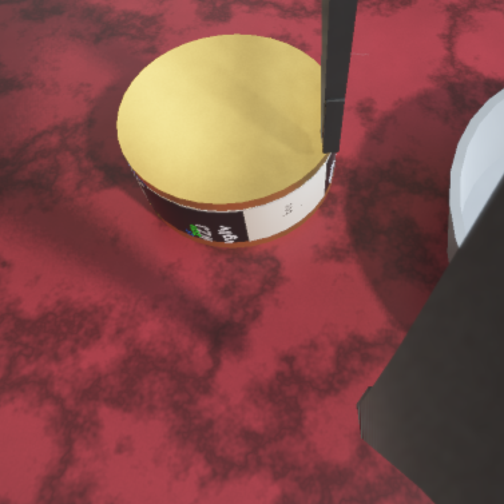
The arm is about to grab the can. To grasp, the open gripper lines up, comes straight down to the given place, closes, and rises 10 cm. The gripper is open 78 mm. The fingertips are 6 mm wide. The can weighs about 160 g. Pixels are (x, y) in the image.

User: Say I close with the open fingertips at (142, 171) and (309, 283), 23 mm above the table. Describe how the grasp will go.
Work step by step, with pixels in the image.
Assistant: Way in: a finger hits the can at (126, 156).
Answer: A finger hits the can on the way in.
